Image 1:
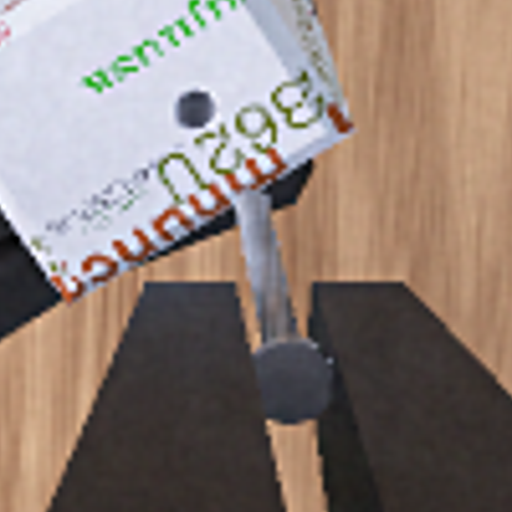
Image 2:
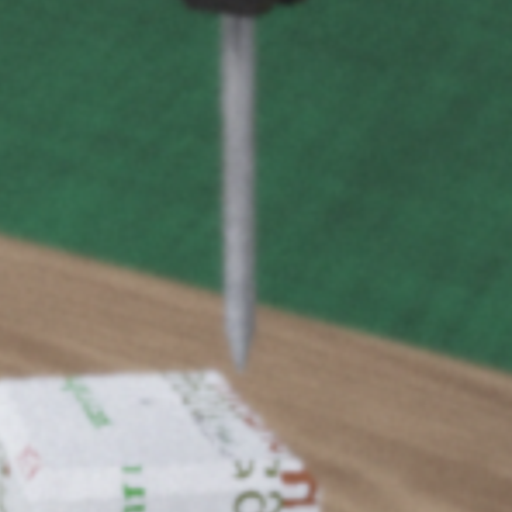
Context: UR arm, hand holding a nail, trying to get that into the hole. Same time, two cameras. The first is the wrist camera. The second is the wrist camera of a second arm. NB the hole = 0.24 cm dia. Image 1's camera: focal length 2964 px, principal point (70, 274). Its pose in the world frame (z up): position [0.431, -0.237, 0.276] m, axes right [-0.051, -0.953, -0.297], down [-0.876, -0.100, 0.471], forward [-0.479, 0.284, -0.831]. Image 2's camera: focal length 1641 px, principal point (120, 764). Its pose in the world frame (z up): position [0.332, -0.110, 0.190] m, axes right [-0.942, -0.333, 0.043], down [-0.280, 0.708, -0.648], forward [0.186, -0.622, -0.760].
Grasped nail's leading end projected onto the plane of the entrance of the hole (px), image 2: (239, 396)

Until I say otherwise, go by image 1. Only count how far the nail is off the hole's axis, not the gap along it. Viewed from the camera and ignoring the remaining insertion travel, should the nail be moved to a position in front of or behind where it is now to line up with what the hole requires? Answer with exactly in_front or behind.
in_front
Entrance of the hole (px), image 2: (159, 400)
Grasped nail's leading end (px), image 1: (249, 190)
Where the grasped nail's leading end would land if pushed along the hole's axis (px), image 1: (247, 182)
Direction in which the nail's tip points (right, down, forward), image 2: [0.05, 0.87, 0.49]
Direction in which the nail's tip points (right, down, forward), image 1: [0.00, -0.30, 0.95]
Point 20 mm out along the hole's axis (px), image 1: (216, 229)
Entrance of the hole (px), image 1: (196, 110)
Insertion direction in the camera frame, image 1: [-0.01, -0.36, 0.93]
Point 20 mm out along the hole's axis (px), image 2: (171, 68)
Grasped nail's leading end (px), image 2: (240, 373)
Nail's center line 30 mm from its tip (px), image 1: (284, 355)
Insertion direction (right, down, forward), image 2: [-0.02, 0.87, 0.50]

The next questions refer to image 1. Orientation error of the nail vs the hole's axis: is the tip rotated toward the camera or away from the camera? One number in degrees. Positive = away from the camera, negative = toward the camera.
4.0

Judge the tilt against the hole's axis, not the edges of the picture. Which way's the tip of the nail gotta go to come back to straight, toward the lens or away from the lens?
Toward
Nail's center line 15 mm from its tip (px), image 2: (238, 129)

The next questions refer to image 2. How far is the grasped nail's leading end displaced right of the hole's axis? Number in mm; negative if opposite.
5.2

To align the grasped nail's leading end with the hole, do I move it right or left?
Left
